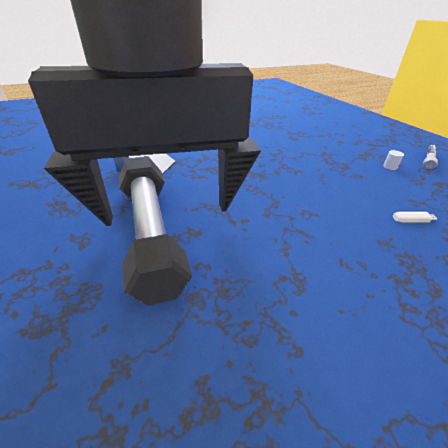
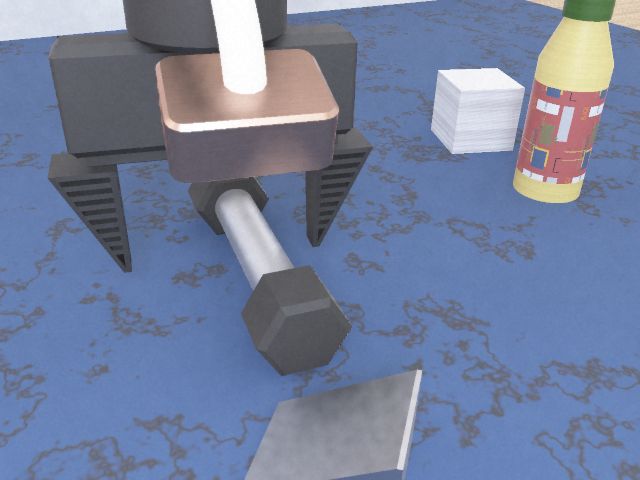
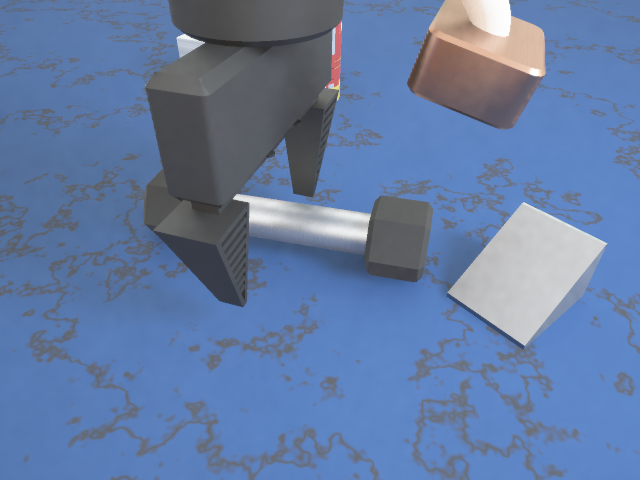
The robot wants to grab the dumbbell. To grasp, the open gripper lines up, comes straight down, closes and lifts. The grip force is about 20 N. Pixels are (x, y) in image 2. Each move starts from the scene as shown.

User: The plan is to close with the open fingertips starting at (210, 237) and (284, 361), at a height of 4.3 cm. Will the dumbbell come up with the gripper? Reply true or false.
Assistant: false

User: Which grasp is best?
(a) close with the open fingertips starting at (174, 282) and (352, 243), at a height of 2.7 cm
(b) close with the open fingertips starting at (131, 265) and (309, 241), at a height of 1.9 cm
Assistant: (b)

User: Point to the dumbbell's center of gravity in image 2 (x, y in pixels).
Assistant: (256, 247)
